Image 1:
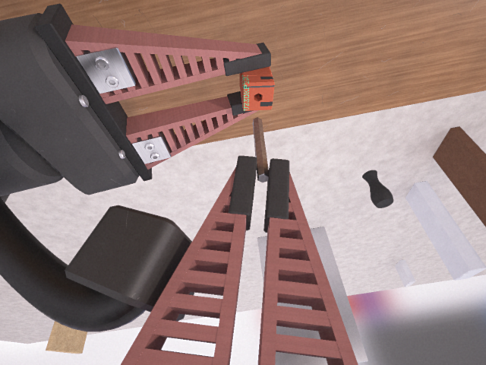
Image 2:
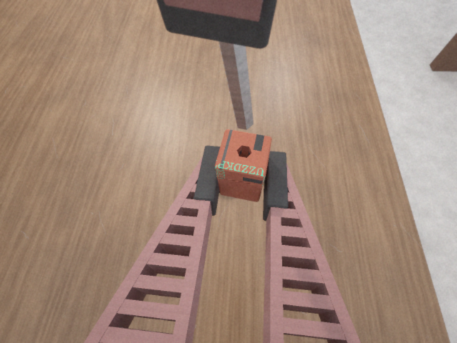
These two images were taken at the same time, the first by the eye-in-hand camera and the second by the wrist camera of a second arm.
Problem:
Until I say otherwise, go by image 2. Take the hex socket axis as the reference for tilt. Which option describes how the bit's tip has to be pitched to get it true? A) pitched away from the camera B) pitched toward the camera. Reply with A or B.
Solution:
B
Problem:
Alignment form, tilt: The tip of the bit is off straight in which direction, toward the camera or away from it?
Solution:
The tip is off straight by 3° away from the camera.
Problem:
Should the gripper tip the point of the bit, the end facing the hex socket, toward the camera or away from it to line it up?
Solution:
Toward the camera
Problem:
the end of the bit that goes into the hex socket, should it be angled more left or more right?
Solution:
left
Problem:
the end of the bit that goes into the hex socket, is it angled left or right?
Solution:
right
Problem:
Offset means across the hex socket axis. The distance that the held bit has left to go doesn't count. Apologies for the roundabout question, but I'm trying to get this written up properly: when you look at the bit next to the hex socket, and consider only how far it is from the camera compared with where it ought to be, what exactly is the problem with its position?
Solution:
It's too close to the camera
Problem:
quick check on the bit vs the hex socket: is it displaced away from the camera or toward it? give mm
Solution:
toward the camera, 2.8 mm
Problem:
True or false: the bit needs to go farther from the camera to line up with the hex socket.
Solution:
True
